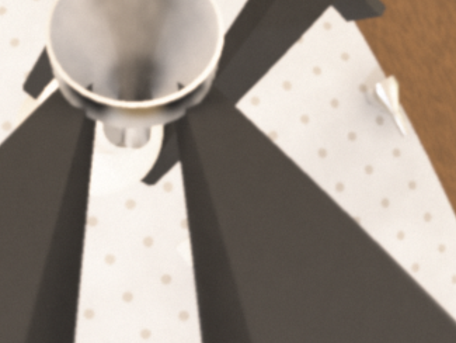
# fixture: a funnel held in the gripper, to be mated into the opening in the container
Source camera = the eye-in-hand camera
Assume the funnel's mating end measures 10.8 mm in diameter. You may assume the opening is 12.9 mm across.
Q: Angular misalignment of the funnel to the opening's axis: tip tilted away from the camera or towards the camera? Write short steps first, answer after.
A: Tip at (135,135)
50 mm back along its center line: (134,41)
If it were straight, that would be at (220,128)
The difference has a component of 63.3 px towards the camera
At about 4.35 px/mm, that's 63.3 / 4.35 = 14.6 mm
Its back end leans asin(14.6 / 50) = 17° that way, so its tip points away from the camera
=> away

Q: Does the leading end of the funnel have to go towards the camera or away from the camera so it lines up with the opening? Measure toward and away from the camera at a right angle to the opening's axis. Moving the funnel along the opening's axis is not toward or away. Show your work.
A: Tip at (135,135), opening at (123,125)
Gap along the axis ≈ 2.5 mm
Pushed straight in, it lands at (132,135)
Its miss has a component of 8.7 px away from the camera
Scale that way ≈ 3.21 px/mm
Offset = 8.7 / 3.21 = 2.7 mm
=> towards

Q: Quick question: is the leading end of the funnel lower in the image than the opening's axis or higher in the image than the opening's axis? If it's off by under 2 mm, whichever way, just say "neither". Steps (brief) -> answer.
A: Tip at (135,135), opening at (123,125)
Gap along the axis ≈ 2.5 mm
Pushed straight in, it lands at (132,135)
Its miss has a component of 10.6 px down in the image
Scale that way ≈ 3.41 px/mm
Offset = 10.6 / 3.41 = 3.1 mm
=> lower

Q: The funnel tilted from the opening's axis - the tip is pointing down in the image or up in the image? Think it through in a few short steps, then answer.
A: Tip at (135,135)
50 mm back along its center line: (134,41)
If it were straight, that would be at (220,128)
The difference has a component of 96.5 px up in the image
At about 4.81 px/mm, that's 96.5 / 4.81 = 20.1 mm
Its back end leans asin(20.1 / 50) = 24° that way, so its tip points down in the image
=> down
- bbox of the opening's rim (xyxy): [102, 103, 143, 147]
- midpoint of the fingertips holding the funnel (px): (135,91)
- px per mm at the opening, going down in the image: 3.4
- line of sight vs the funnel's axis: 23°
